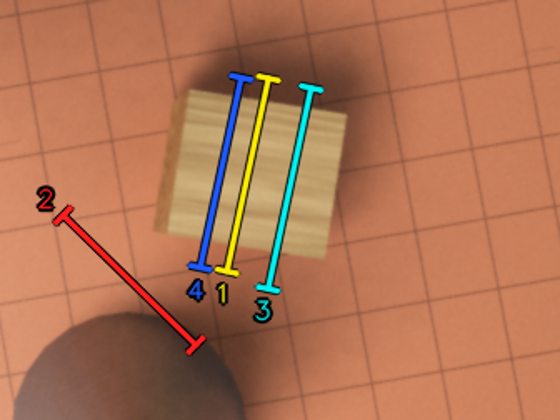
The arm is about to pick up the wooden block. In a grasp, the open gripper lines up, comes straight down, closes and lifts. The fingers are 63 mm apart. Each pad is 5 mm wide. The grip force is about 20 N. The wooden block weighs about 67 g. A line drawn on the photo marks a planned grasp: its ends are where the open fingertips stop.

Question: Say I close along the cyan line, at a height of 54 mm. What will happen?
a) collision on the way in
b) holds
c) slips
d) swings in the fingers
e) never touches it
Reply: e
